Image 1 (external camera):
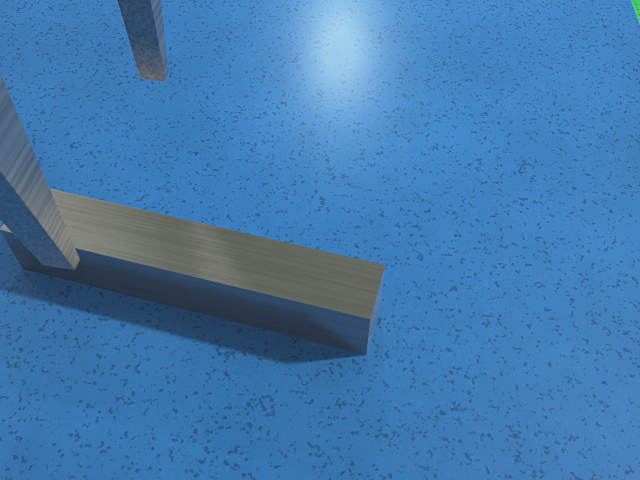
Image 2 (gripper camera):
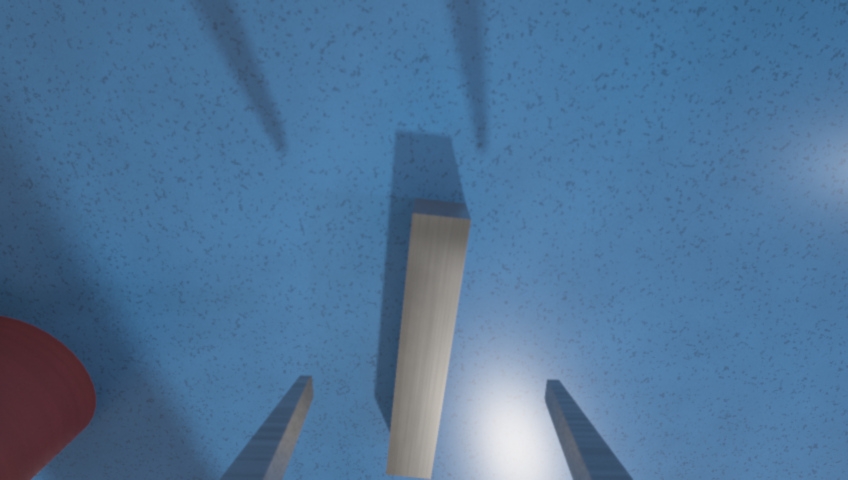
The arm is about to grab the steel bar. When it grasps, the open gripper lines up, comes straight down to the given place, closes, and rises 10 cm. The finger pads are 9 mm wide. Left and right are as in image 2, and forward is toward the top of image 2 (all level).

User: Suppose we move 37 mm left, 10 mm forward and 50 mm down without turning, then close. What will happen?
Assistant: A finger hits the steel bar on the way in.

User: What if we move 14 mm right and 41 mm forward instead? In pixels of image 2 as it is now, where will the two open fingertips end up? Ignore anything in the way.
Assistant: (349, 264) and (612, 267)

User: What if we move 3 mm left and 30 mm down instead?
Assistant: (325, 332) and (515, 334)

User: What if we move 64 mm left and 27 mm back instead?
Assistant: (133, 446) and (346, 449)
